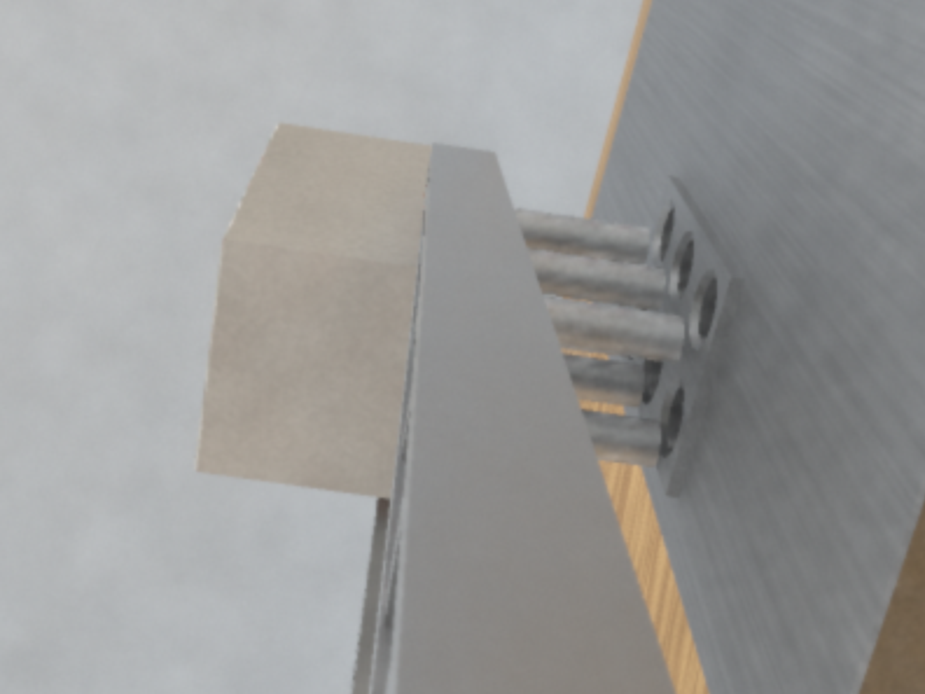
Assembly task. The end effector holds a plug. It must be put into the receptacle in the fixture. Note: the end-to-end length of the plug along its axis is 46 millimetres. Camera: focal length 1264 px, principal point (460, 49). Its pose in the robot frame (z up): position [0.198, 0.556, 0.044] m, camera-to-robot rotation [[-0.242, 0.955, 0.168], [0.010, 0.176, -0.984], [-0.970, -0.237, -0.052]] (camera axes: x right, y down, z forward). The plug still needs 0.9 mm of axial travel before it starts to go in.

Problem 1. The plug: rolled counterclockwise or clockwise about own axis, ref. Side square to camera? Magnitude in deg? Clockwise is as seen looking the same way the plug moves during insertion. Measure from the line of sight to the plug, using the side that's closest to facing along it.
clockwise, 25°

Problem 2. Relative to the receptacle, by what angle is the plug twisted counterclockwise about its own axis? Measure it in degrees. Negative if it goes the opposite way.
-4

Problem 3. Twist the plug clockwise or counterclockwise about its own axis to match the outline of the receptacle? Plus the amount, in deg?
counterclockwise, 4°

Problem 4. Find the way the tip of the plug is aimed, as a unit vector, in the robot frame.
[-0.09, 0.00, -1.00]

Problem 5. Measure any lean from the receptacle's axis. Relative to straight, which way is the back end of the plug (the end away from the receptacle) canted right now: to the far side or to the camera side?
Far side

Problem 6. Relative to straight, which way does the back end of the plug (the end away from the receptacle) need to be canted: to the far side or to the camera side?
Camera side

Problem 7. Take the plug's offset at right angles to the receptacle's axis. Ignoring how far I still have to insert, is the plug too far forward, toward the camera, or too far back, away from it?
It's too far back.

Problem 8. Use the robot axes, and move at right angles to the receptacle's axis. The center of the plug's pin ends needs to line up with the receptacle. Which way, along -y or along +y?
+y

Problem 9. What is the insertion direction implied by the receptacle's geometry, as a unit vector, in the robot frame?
[0.00, 0.00, -1.00]

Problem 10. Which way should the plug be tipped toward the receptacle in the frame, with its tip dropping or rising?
dropping

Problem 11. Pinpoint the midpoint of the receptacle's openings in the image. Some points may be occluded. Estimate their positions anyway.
(666, 317)

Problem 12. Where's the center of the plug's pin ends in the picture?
(649, 338)

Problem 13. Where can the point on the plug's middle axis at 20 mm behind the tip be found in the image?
(473, 312)

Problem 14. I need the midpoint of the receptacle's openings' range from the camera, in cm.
14.5 cm

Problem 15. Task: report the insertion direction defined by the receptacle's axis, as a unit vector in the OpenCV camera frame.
[0.97, 0.24, 0.05]

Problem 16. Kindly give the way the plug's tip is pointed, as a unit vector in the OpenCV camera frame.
[0.99, 0.15, 0.04]

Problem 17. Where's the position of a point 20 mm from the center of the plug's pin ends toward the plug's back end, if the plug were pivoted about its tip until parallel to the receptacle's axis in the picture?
(476, 297)

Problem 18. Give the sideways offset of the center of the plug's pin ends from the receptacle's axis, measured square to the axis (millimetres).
3.3 mm
